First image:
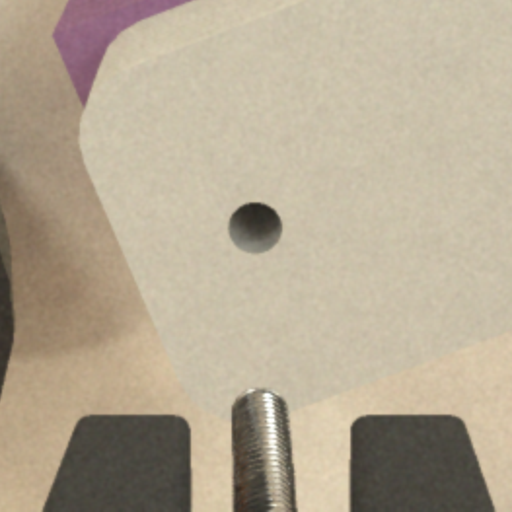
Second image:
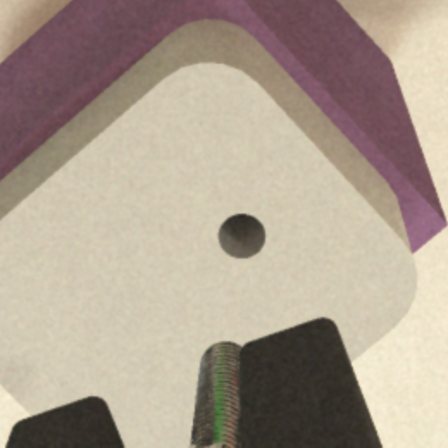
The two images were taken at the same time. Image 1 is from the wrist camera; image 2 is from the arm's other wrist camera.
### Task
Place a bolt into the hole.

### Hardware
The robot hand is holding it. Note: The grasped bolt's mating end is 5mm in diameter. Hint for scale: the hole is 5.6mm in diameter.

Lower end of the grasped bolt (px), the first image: (260, 412)
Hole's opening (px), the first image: (255, 228)
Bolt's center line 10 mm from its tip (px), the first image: (263, 468)
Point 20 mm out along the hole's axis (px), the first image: (251, 300)
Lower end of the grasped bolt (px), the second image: (226, 363)
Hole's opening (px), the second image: (241, 236)
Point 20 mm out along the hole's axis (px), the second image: (243, 304)
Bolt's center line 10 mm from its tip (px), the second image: (221, 411)
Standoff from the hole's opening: 39.0 mm
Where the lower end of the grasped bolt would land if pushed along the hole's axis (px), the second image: (226, 220)
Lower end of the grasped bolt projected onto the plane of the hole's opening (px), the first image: (265, 251)

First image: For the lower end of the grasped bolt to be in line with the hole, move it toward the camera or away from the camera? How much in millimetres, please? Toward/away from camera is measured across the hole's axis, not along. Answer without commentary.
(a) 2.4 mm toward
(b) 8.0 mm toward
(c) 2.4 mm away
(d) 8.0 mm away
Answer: a

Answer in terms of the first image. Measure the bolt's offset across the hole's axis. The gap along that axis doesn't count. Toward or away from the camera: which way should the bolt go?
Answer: Toward the camera

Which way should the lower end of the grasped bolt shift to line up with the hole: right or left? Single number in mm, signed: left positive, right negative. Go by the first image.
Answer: 1.1

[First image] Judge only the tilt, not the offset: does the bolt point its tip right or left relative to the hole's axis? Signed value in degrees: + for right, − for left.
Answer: -2

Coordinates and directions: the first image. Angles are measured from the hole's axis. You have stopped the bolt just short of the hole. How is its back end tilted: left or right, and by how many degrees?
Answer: Right, 2°

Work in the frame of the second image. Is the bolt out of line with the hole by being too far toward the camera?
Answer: Yes

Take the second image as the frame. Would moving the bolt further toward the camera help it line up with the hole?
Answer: No
